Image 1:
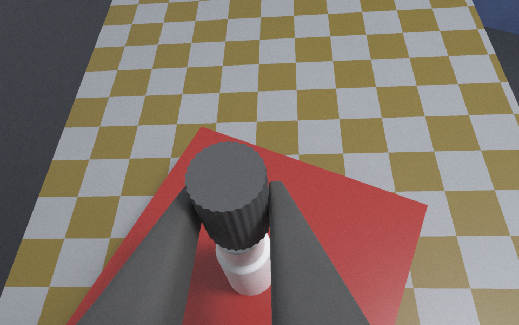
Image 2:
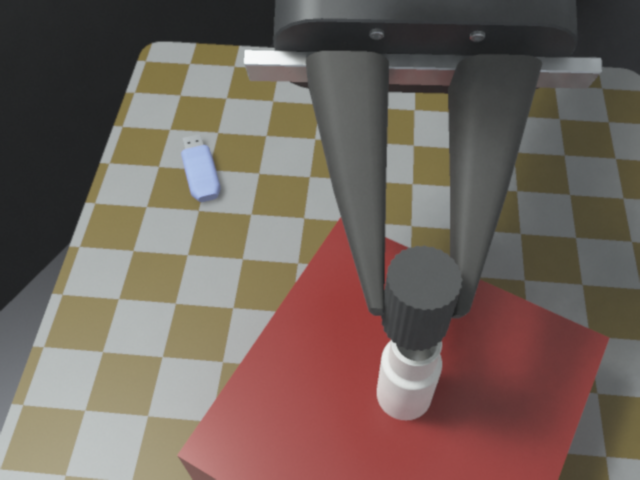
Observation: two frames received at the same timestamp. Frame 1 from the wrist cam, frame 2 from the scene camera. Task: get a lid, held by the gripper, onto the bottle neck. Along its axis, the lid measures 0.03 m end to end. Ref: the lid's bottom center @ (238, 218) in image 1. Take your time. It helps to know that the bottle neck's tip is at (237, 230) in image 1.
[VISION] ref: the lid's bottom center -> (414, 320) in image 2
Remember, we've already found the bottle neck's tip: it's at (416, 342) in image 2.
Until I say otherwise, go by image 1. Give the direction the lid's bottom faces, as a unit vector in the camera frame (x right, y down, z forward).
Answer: [0.08, 0.54, 0.84]
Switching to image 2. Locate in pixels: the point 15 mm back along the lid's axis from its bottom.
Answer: (419, 299)
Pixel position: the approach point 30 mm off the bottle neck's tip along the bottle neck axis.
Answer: (425, 302)
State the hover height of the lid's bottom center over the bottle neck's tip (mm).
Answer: 14.6
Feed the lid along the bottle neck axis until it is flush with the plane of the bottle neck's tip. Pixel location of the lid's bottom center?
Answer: (410, 338)
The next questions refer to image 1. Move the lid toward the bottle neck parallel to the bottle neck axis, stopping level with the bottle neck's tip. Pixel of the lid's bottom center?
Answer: (243, 233)
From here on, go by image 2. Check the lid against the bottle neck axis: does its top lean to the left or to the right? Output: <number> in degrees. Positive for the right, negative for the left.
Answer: 0
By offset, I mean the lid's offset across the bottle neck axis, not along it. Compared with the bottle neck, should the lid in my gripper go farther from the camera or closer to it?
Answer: It should go closer to the camera.
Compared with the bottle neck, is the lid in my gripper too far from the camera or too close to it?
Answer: It's too far from the camera.
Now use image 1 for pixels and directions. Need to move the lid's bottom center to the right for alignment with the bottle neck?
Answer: No
